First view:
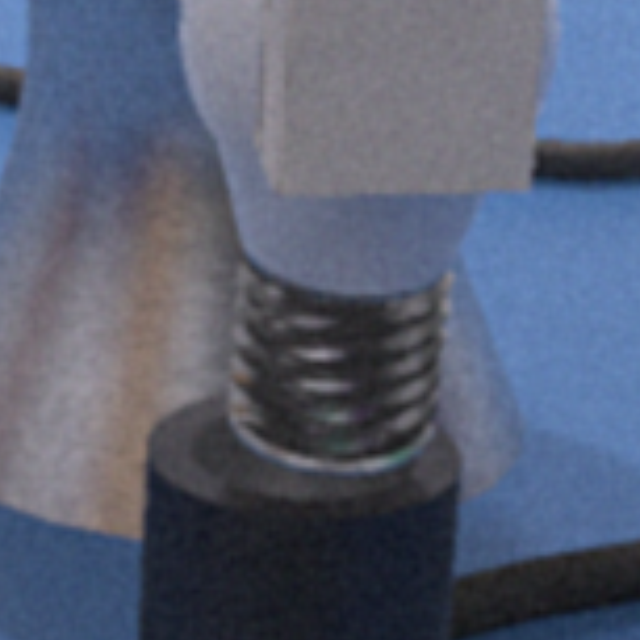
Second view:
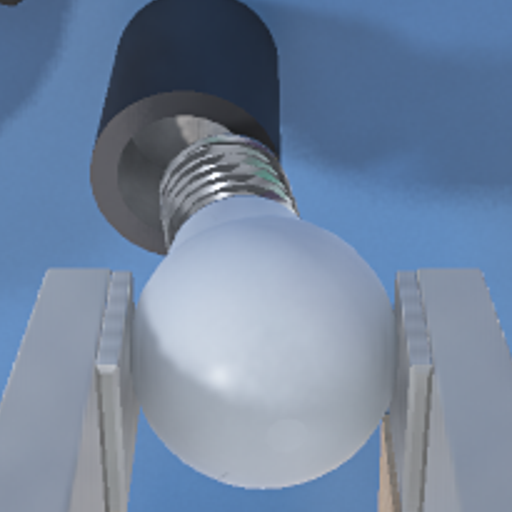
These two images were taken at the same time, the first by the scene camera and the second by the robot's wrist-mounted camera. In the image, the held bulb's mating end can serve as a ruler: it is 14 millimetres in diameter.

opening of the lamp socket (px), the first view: (304, 451)
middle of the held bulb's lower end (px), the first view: (330, 423)
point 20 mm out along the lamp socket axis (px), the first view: (320, 167)
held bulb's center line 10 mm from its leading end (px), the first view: (343, 291)
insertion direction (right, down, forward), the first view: [-0.07, 0.92, 0.39]
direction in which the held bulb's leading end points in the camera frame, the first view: [-0.10, 0.84, 0.53]
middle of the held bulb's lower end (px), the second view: (222, 188)
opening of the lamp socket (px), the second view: (185, 177)
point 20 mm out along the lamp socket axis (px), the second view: (174, 278)
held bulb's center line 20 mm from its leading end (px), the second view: (249, 292)
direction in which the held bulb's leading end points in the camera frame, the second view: [-0.15, -0.45, 0.88]
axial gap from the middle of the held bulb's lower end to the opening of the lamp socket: 4 mm
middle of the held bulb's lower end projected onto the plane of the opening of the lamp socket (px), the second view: (223, 171)
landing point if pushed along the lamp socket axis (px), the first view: (327, 477)
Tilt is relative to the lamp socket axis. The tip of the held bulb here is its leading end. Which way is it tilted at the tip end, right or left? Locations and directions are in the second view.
left
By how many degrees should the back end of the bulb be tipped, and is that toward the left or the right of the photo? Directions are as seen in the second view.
9°, toward the left.
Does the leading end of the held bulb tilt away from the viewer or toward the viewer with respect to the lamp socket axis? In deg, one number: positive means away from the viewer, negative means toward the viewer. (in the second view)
1
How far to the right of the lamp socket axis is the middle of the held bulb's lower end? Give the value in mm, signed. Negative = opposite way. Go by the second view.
4
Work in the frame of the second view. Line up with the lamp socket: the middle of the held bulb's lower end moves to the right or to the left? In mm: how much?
4 mm left
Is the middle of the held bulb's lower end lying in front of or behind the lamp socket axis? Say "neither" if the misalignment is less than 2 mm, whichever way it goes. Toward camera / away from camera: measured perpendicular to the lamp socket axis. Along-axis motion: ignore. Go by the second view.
neither
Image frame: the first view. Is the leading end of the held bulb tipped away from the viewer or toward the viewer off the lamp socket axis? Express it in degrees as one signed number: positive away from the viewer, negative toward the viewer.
9
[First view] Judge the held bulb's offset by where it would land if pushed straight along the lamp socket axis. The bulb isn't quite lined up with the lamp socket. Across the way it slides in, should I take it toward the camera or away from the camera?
away
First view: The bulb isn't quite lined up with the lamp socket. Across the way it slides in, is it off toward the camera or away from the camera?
toward
